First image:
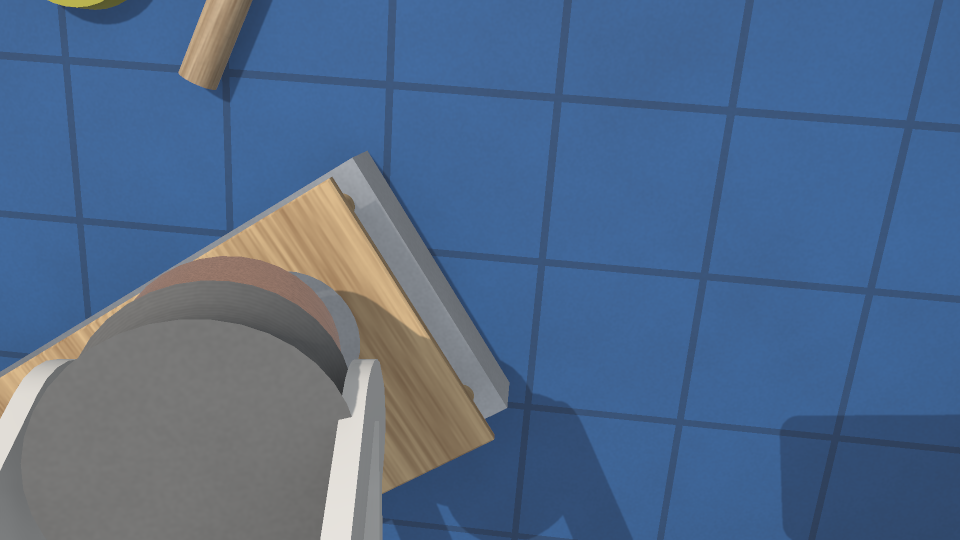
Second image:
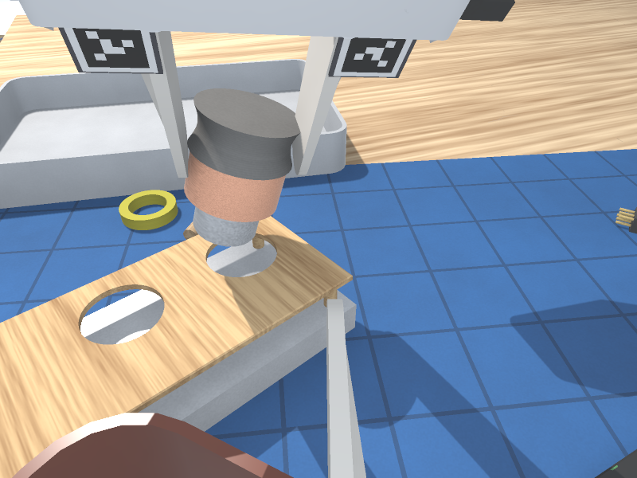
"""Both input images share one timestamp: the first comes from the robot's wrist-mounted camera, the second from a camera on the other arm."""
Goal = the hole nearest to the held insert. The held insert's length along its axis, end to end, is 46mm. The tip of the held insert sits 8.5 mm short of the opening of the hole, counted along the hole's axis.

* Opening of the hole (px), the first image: (290, 339)
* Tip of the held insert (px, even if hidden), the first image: (241, 327)
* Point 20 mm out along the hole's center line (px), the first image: (247, 385)
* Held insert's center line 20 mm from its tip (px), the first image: (227, 374)
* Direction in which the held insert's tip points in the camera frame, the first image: [-0.21, -0.27, 0.94]
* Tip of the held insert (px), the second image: (224, 228)
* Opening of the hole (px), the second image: (241, 253)
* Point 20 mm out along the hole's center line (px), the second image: (235, 208)
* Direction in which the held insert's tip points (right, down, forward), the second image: [-0.29, 0.79, 0.54]
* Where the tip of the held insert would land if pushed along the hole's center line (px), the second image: (227, 246)
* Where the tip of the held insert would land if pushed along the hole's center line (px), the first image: (260, 311)
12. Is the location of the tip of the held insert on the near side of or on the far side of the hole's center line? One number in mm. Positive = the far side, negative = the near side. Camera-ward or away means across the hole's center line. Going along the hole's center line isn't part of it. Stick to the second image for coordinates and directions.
6
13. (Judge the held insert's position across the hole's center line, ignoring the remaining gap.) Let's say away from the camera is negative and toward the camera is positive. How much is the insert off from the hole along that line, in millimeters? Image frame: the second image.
-6 mm
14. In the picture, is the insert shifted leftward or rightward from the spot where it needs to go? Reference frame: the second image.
It's shifted leftward.
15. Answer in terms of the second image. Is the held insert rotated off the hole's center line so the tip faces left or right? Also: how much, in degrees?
Left, 17°
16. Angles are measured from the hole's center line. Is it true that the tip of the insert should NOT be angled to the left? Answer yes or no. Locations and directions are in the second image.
yes
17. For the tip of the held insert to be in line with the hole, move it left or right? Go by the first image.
Right
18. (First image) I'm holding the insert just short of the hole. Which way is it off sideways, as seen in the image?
Left.
